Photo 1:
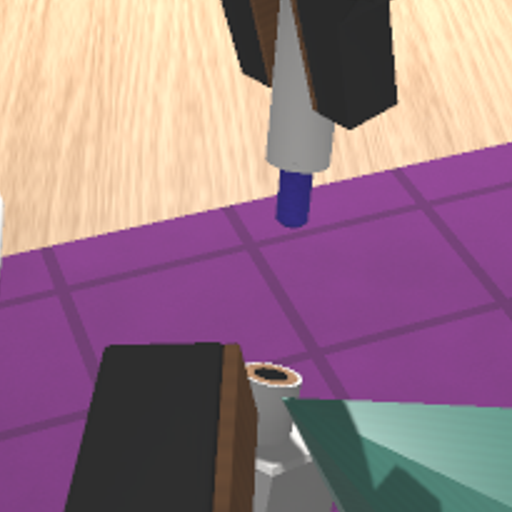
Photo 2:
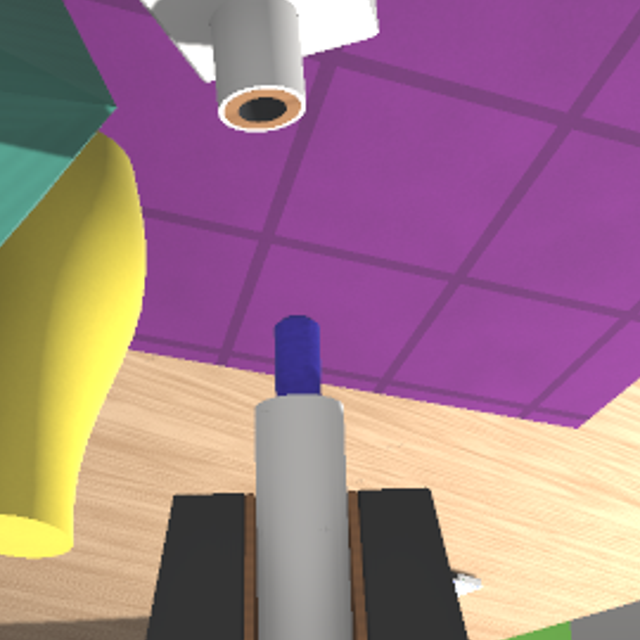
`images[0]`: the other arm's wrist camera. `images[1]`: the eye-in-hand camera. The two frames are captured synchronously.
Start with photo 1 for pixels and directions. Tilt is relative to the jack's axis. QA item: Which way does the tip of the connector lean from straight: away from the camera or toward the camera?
The tip leans 8.7° away from the camera.

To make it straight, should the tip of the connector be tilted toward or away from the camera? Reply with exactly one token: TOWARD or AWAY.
TOWARD

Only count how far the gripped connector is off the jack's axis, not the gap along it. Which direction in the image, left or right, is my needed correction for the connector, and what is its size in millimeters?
Right, 1.5 mm

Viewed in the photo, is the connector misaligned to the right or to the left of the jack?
Left

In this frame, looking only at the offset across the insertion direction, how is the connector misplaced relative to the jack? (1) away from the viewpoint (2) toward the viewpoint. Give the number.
1

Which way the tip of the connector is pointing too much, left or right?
It points too much to the right.
